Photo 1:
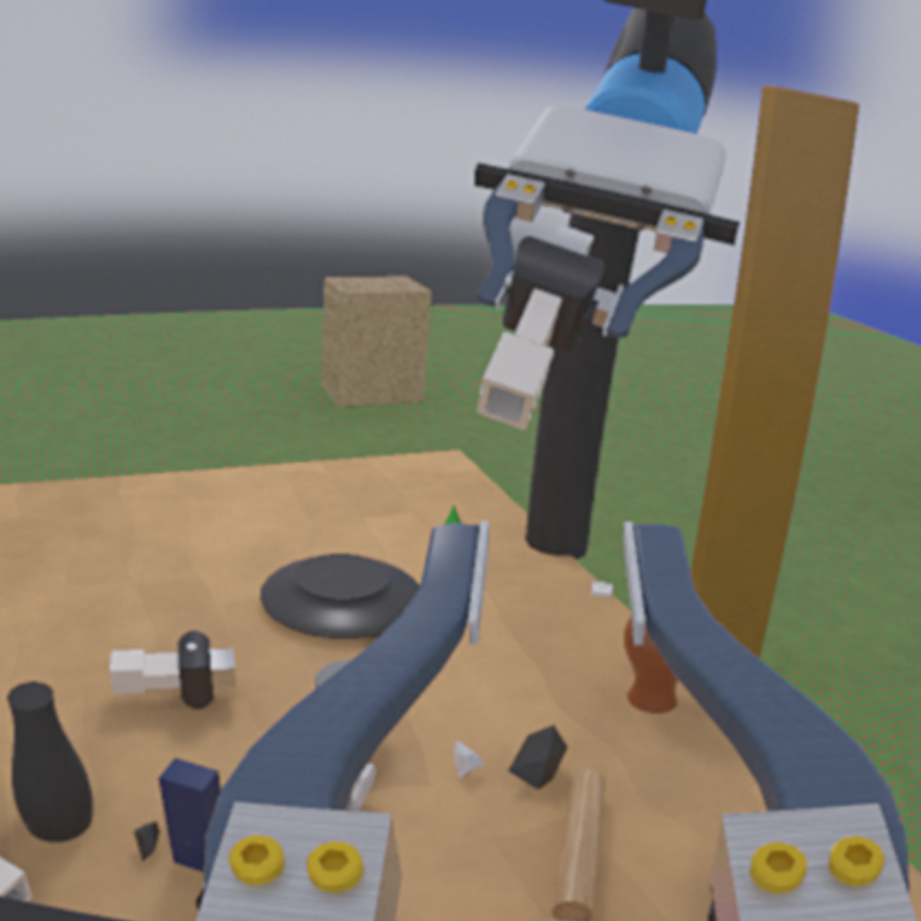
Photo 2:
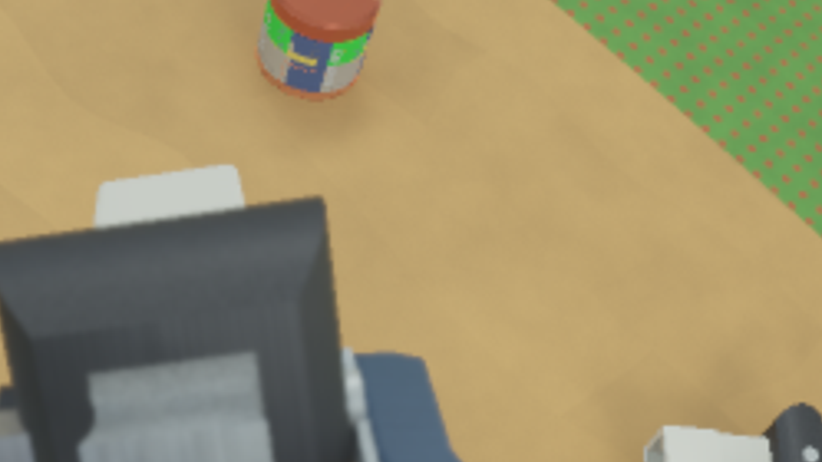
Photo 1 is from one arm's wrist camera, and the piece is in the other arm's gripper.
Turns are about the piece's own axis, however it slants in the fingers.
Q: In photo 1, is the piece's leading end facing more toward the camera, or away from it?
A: toward
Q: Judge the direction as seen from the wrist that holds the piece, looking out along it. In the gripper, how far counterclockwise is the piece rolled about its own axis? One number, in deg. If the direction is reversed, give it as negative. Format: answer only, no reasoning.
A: 9
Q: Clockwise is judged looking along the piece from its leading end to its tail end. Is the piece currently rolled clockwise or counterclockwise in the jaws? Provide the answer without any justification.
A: clockwise
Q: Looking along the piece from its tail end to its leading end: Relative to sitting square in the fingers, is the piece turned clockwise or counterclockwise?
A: counterclockwise
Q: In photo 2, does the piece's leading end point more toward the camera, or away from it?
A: away
